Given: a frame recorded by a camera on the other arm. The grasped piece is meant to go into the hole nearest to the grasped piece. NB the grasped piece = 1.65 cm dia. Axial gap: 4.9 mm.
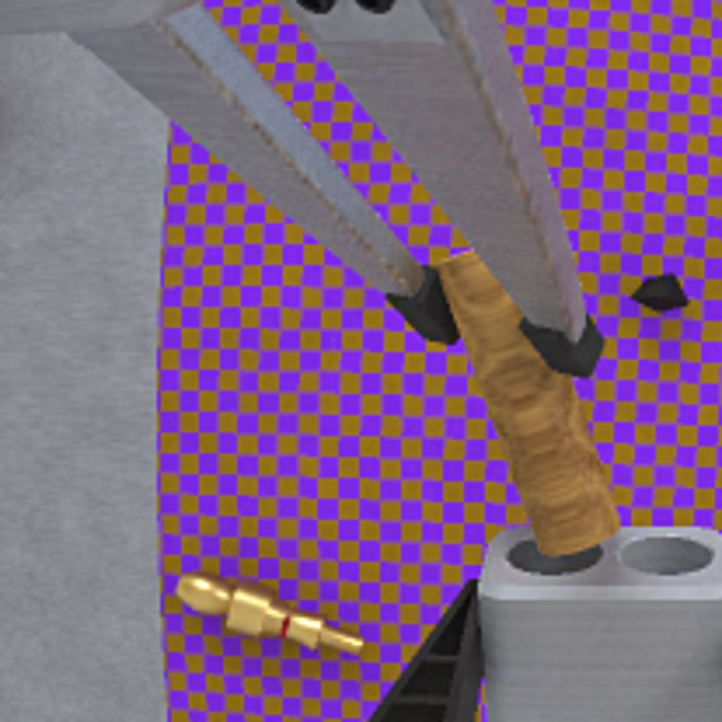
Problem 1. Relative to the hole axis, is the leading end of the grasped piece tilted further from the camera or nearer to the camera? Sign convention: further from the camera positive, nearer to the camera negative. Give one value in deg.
-4.8
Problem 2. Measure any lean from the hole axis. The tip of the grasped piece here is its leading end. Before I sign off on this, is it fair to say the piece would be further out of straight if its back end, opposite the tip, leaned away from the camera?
Yes
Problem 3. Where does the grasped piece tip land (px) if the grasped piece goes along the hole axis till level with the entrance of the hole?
[580, 559]
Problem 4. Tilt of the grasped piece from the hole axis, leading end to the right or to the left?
Right
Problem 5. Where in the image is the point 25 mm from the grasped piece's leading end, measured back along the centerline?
[536, 413]
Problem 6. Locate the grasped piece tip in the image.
[580, 535]
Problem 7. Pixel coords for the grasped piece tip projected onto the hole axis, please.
[553, 530]
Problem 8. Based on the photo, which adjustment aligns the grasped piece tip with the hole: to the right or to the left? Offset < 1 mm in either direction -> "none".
Left
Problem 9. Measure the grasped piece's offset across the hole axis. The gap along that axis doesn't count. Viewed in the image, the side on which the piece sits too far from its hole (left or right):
Right
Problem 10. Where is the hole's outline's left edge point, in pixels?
[506, 553]
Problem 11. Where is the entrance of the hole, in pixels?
[553, 553]
